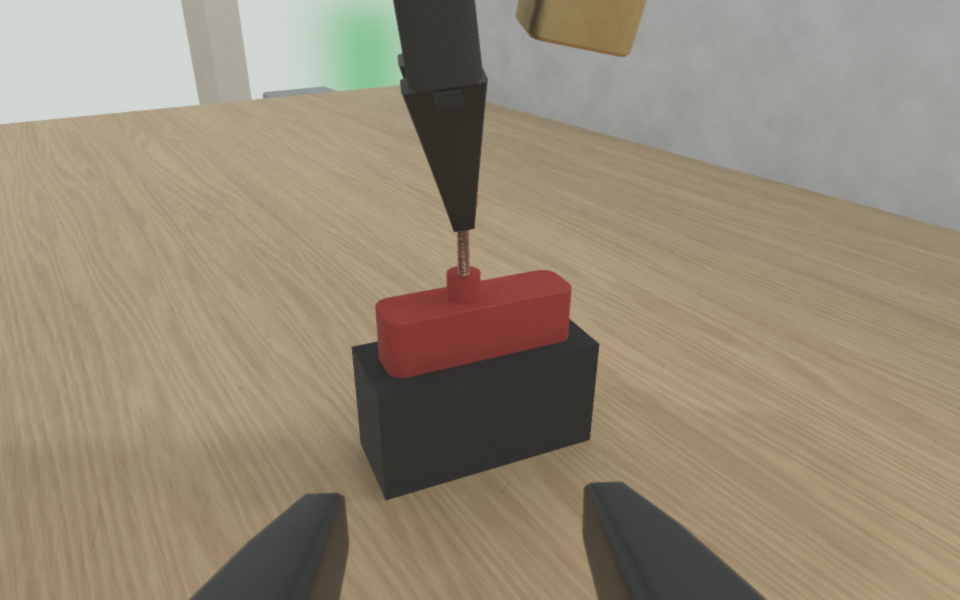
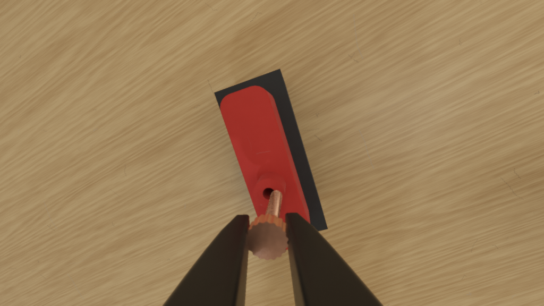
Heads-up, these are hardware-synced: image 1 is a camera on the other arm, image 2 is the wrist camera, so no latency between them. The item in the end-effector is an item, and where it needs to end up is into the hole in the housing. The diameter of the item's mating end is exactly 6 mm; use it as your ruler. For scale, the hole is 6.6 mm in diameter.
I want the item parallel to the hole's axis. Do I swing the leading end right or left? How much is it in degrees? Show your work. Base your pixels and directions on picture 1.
Leading end at [463, 273]
20 mm back along its center line: [463, 234]
If it were straight, that would be at [463, 233]
The difference has a component of 0.5 px left
At about 2.17 px/mm, that's 0.5 / 2.17 = 0.2 mm
Its rear end leans asin(0.2 / 20) = 1° that way, so its leading end points right
Answer: left, 1 deg
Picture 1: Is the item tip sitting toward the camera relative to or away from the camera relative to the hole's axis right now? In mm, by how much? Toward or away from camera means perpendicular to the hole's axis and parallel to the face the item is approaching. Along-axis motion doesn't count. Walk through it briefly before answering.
Picture 1: leading end at [463, 273], hole at [463, 272]
Picture 2: leading end at [276, 195], hole at [268, 193]
Let g be the gap along the axis, d the offset away from picture 1's camera, and s the offset to the right in picture 1
s ≈ 0.0 mm
In picture 1 it looks -0.5 mm out along the axis: 0.91 g + 0.41 d = -0.5
In picture 2 it looks 4.0 mm across the axis (right is positive): -0.97 d - 0.23 s = 4.0
Solving: g = 1.3 mm, d = -4.1 mm
Answer: toward, 4.1 mm
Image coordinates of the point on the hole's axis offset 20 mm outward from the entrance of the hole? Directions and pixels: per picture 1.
[463, 233]
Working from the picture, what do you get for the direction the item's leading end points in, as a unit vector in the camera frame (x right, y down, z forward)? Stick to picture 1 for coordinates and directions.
[0.01, 0.89, 0.46]
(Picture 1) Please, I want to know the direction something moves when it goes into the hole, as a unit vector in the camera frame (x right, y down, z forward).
[-0.01, 0.89, 0.45]
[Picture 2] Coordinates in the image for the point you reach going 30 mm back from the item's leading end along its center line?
[269, 226]
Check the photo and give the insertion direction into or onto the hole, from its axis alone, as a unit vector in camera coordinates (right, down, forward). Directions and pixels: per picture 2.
[0.11, -0.19, 0.98]
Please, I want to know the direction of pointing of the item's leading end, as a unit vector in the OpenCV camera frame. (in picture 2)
[0.10, -0.20, 0.97]
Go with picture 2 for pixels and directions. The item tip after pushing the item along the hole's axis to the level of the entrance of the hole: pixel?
[276, 194]
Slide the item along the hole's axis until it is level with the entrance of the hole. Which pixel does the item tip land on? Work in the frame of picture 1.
[463, 276]
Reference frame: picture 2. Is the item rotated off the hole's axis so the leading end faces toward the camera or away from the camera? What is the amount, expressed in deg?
toward, 1 deg
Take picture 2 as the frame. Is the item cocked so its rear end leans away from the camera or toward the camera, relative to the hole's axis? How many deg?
away, 1 deg
